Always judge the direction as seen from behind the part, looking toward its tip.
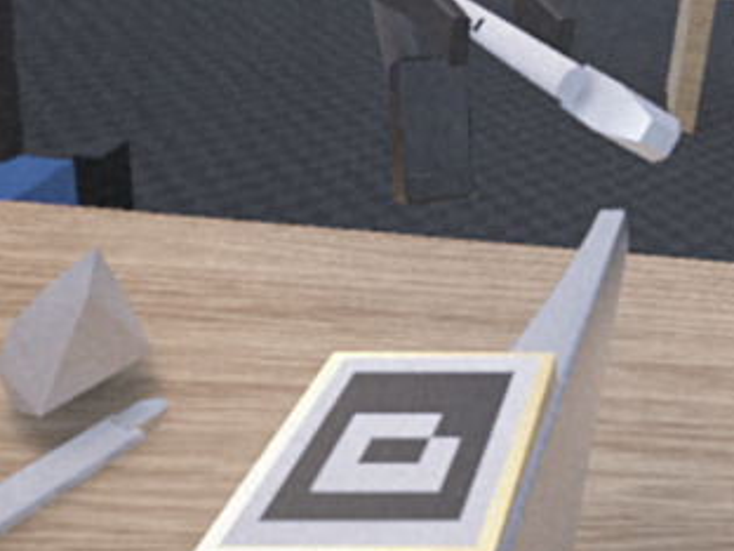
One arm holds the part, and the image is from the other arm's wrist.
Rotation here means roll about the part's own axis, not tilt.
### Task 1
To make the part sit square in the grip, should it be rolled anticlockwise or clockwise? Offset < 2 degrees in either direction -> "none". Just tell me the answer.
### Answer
clockwise
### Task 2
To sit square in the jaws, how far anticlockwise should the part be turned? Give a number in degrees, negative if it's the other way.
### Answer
-30
